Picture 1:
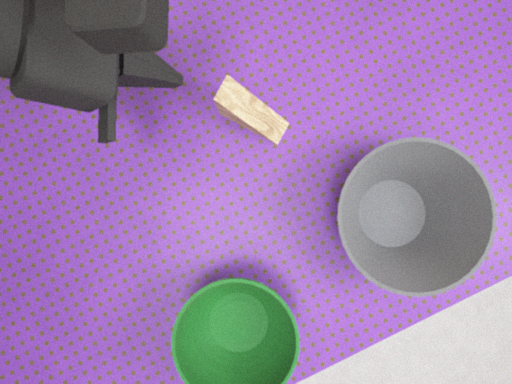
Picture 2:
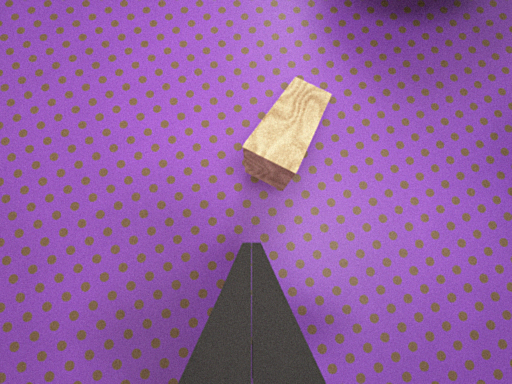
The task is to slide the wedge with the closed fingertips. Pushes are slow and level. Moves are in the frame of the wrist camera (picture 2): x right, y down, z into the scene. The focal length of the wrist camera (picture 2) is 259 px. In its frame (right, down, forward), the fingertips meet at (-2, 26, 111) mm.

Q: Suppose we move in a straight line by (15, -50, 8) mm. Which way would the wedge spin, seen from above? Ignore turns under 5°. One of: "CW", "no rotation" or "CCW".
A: no rotation

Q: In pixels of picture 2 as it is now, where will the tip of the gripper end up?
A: (284, 139)

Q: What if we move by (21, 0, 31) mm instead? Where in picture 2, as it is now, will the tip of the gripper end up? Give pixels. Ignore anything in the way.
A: (290, 239)
